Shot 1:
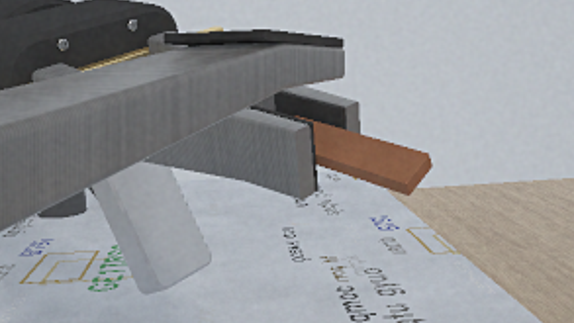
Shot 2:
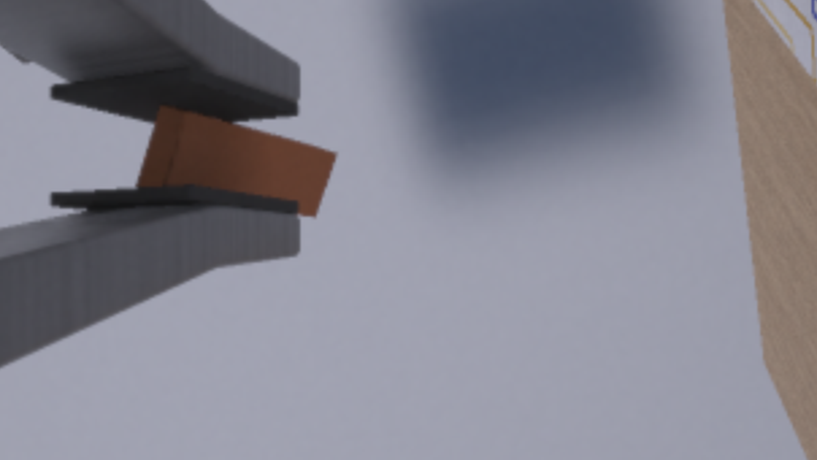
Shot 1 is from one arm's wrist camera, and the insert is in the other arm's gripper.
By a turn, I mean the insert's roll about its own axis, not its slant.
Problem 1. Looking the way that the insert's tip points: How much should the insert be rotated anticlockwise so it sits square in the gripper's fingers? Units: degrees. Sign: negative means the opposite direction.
21

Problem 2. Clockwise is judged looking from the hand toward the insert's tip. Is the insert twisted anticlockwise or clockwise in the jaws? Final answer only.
clockwise

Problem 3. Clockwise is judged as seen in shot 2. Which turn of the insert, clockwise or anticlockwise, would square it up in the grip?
anticlockwise

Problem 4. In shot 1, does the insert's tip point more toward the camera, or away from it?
toward
